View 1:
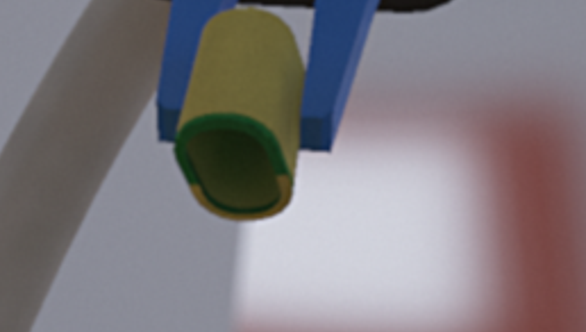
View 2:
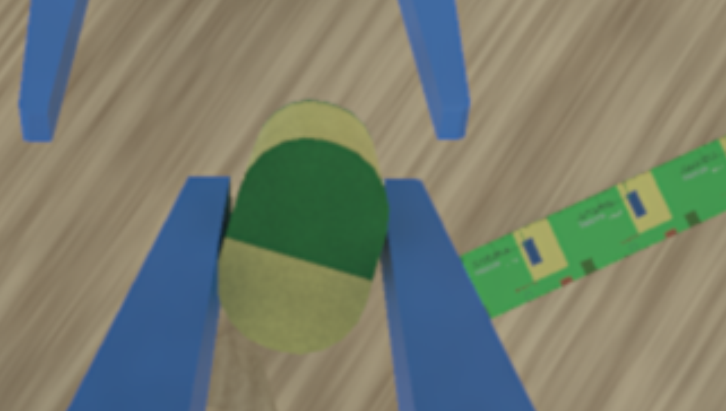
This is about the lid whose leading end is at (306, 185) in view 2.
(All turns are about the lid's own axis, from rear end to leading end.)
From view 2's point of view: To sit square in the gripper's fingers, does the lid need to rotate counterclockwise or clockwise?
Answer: Counterclockwise
